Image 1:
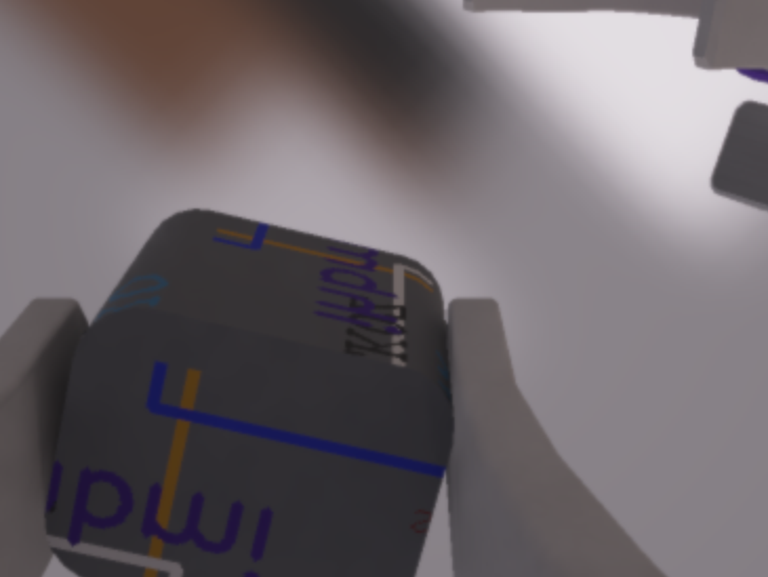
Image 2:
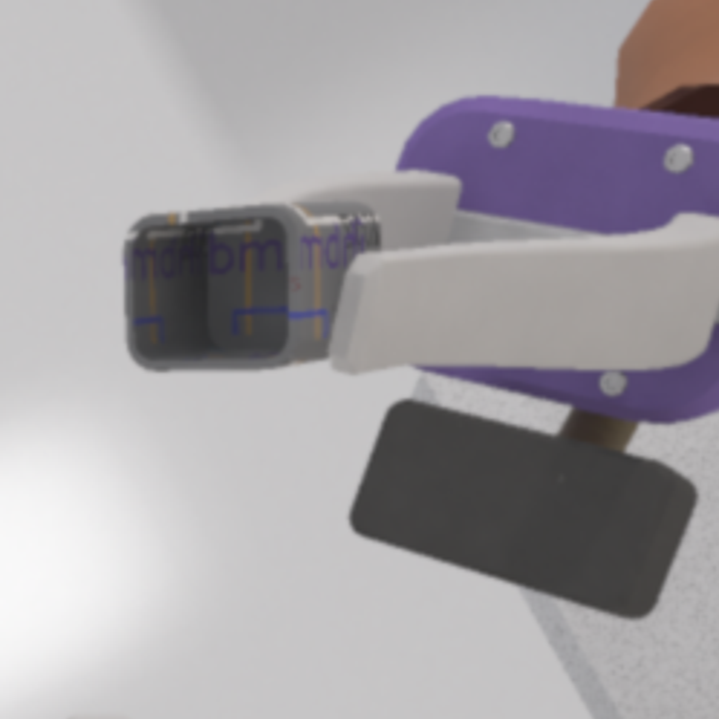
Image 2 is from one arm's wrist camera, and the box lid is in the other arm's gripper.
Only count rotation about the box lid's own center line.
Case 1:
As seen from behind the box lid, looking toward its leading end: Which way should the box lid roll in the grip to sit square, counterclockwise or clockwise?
counterclockwise
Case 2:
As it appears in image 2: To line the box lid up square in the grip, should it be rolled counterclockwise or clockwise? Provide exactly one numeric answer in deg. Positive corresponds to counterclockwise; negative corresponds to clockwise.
-14
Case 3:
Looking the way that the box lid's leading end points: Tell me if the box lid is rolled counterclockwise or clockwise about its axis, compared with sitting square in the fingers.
clockwise
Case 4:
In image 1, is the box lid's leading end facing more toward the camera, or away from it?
away
